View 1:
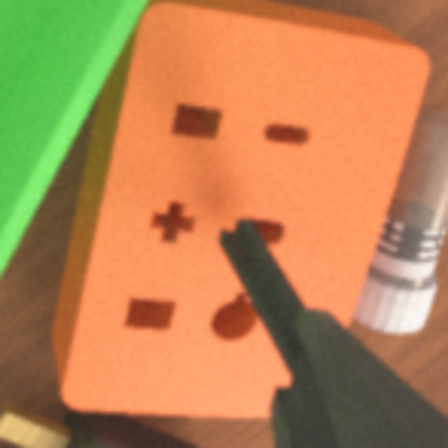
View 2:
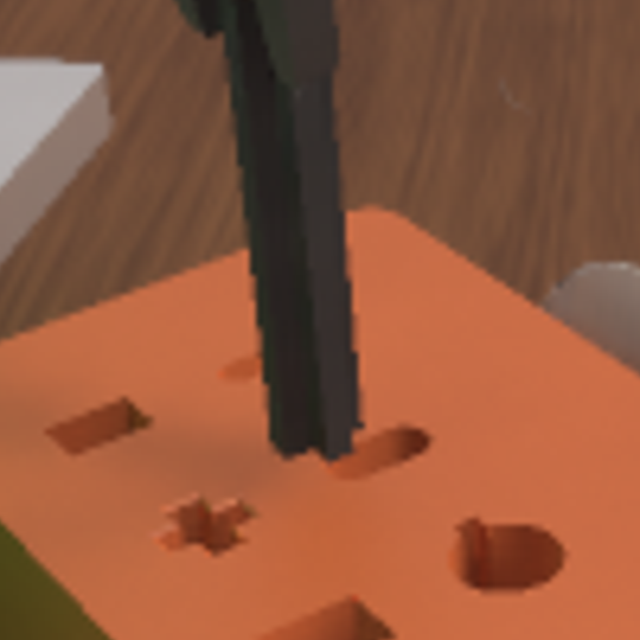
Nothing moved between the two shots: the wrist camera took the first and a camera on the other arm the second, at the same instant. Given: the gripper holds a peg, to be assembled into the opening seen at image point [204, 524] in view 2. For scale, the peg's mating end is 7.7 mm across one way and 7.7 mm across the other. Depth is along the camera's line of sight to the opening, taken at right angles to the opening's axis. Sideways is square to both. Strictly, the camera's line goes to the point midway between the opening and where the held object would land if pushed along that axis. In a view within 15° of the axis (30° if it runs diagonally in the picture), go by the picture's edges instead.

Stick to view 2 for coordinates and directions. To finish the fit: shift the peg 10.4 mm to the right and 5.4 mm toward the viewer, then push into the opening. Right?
No. That move goes the wrong way. Shift the peg 10.4 mm to the left and 5.4 mm toward the viewer. Then guide it straight in.

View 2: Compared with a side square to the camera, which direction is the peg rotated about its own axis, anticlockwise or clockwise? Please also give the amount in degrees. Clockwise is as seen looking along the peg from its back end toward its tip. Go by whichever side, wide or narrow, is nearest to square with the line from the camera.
Unclear from this view: probably between 7° anticlockwise and 36° anticlockwise. A closer look or another angle would help.
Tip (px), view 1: (238, 237)
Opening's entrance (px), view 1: (172, 222)
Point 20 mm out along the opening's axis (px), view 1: (199, 276)
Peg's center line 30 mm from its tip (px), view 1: (291, 326)
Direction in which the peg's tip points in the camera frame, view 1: [-0.13, -0.37, 0.92]
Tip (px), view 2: (317, 438)
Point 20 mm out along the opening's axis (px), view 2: (174, 321)
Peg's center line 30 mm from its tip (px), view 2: (285, 125)
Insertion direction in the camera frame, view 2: [0.12, 0.77, 0.62]
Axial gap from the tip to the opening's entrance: 3.7 mm
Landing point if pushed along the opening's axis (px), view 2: (321, 474)
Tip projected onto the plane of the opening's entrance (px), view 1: (233, 228)

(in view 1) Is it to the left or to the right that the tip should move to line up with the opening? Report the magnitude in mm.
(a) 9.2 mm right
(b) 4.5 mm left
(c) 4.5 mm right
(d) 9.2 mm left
d
